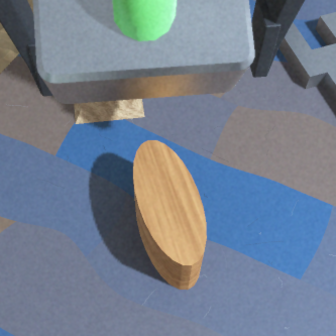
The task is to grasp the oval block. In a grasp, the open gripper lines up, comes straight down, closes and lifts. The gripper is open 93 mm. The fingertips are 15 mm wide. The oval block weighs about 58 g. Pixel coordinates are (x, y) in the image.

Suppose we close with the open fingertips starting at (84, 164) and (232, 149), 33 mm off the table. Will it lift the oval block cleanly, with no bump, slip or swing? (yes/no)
yes
